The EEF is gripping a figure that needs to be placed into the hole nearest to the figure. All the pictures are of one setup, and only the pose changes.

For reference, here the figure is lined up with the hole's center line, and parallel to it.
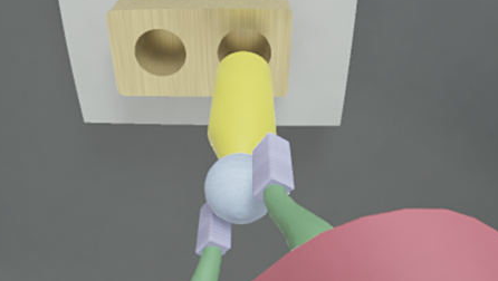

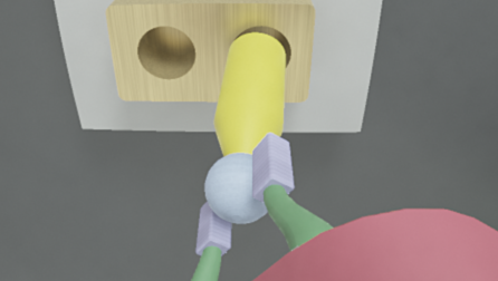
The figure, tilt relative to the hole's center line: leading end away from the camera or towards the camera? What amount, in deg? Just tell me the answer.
8 degrees towards
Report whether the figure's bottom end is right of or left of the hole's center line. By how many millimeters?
2 mm left
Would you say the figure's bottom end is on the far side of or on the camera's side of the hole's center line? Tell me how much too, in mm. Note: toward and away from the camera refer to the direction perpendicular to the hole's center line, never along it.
1 mm to the camera's side
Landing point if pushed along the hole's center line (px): (256, 52)
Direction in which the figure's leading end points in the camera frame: [0.08, -0.64, 0.76]

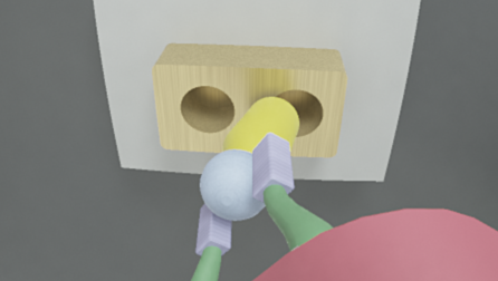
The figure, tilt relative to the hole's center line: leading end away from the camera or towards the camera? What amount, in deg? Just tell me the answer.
17 degrees away
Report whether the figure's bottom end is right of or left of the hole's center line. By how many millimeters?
11 mm left
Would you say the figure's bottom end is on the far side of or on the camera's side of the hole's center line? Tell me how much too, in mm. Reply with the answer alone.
1 mm to the far side
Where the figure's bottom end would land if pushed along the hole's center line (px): (273, 115)
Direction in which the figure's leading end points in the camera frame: [0.21, -0.20, 0.96]

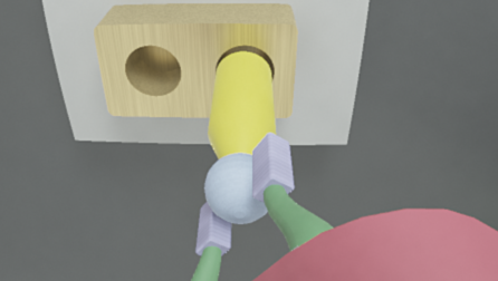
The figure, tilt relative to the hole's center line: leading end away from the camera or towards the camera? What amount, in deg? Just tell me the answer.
0 degrees
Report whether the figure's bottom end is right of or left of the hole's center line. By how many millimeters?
1 mm left
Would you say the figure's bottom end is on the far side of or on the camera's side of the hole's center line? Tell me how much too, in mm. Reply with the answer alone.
1 mm to the far side
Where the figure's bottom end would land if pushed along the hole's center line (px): (243, 73)
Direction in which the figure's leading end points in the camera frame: [0.00, -0.52, 0.85]

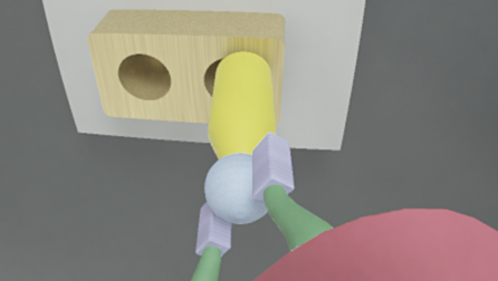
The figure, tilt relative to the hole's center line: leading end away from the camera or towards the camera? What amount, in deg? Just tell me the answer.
5 degrees away
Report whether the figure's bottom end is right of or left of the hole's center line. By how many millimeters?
5 mm right
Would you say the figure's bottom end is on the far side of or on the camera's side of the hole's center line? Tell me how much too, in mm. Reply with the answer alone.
6 mm to the camera's side
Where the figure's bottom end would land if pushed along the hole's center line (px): (244, 73)
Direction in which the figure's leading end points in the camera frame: [0.00, -0.52, 0.85]
